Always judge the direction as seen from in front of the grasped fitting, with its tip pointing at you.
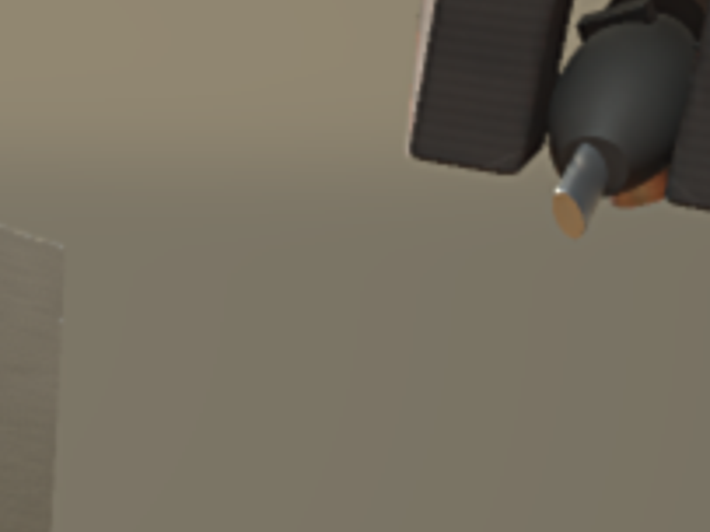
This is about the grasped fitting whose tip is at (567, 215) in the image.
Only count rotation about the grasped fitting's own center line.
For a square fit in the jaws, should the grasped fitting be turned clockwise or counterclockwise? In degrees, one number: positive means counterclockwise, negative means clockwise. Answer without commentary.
-27

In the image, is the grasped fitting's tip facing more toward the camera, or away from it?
Toward

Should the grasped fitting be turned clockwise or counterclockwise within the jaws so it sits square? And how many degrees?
Clockwise, 27°
